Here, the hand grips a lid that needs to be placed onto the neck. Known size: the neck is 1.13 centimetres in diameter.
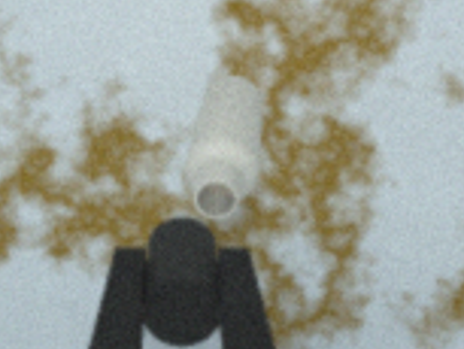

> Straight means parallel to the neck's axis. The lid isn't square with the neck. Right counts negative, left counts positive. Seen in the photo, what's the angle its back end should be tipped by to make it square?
7°
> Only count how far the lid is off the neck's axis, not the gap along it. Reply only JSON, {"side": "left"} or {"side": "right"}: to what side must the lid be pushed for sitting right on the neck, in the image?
{"side": "right"}
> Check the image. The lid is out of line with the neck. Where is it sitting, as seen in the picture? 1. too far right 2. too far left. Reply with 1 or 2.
2
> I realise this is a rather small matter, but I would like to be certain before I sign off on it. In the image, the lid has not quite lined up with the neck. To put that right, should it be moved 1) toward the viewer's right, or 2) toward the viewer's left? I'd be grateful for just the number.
1
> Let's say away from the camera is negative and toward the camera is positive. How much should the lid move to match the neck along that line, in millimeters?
+3 mm
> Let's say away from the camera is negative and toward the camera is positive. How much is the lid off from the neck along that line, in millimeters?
-3 mm
